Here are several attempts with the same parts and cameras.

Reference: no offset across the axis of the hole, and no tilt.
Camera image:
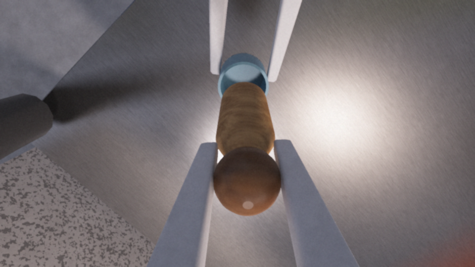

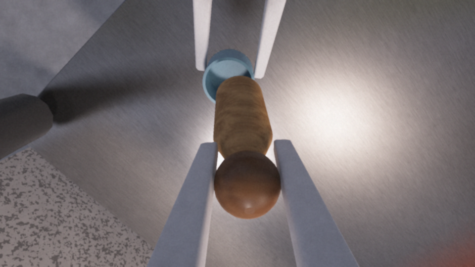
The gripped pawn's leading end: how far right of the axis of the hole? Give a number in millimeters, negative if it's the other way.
6.1
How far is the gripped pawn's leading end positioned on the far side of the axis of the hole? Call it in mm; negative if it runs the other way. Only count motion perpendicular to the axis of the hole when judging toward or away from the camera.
-0.9
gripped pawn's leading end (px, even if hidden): (239, 97)
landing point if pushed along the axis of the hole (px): (239, 82)
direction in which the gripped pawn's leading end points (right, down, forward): [-0.05, -0.56, 0.83]

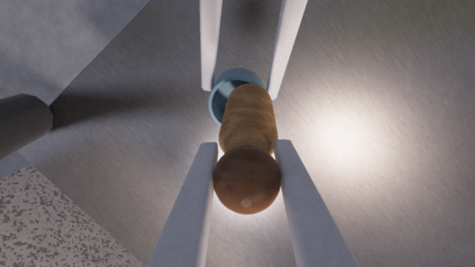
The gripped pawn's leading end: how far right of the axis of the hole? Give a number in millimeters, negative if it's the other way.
6.0
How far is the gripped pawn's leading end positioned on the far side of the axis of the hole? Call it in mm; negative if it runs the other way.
-0.8
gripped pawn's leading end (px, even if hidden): (249, 105)
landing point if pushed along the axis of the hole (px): (249, 104)
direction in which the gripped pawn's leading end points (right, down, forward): [0.04, -0.46, 0.89]

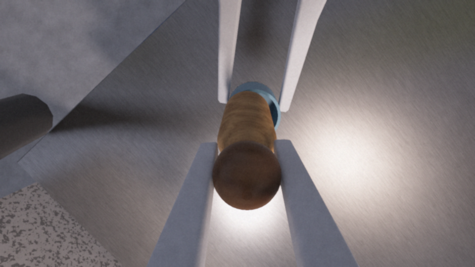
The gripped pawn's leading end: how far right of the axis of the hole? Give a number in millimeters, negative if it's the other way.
-3.1
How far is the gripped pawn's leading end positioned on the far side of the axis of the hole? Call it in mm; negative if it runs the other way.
-4.1
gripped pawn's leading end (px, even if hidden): (247, 112)
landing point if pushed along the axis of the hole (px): (247, 109)
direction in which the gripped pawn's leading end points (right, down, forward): [0.02, -0.38, 0.93]

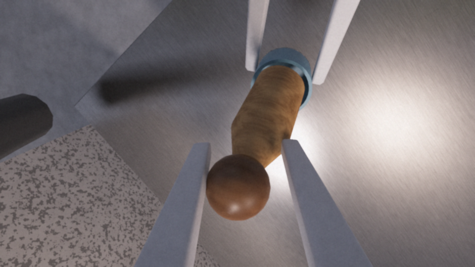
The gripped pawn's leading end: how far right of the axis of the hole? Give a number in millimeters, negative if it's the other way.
-0.6
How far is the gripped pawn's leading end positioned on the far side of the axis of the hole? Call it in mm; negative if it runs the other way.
-2.5
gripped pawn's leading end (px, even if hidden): (279, 86)
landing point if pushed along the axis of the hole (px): (280, 84)
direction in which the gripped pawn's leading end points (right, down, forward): [0.33, -0.65, 0.68]
